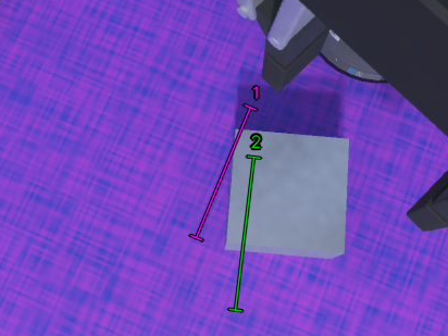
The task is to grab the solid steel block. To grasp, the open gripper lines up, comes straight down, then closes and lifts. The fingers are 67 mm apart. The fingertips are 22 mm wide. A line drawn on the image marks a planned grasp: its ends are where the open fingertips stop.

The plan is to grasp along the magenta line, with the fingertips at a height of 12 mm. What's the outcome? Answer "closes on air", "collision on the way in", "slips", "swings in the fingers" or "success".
slips
